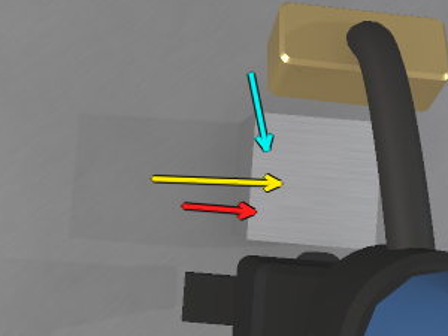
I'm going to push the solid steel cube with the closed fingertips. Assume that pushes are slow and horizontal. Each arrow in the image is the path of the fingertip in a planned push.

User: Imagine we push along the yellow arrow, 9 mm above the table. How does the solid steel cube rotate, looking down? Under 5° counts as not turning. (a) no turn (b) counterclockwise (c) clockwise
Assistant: a
